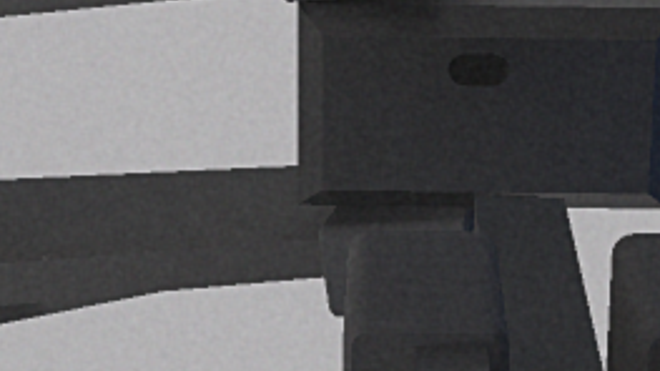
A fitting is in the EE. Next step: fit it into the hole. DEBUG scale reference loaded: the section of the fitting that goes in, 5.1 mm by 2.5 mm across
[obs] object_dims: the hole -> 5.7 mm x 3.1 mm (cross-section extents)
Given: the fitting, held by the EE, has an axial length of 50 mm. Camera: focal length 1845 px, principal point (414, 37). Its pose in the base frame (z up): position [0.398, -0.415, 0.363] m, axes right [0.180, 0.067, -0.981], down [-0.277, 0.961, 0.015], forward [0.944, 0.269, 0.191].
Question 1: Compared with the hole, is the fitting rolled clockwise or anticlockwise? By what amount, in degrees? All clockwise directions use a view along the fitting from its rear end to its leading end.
0°
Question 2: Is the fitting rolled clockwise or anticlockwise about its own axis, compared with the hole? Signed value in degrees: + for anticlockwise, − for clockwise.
0
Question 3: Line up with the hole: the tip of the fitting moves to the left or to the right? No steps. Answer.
Left
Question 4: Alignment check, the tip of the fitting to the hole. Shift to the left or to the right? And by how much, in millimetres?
Left, 1 mm
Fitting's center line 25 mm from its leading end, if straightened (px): (535, 332)
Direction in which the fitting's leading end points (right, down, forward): [-0.01, -0.29, 0.96]
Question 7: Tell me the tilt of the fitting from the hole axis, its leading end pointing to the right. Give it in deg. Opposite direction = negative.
0
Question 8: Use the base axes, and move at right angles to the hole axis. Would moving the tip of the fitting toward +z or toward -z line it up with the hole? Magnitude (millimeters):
+z, 2 mm
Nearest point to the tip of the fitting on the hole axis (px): (487, 131)
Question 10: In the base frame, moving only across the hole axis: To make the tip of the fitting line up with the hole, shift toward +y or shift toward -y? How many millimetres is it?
-y, 7 mm
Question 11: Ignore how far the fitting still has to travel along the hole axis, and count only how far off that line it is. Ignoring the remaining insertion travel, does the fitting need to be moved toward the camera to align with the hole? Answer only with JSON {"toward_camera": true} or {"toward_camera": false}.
{"toward_camera": true}
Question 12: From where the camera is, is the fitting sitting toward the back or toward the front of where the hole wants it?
back
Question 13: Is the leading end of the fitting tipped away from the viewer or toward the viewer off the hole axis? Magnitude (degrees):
Toward, 1°
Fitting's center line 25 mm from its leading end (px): (535, 340)
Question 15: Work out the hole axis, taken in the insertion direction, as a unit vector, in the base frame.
[0.98, 0.00, 0.19]
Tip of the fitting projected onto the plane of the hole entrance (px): (503, 138)
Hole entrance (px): (478, 70)
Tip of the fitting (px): (514, 207)
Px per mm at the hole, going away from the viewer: 10.3
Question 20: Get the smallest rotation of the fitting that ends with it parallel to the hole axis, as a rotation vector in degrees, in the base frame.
[0, 0, 1]
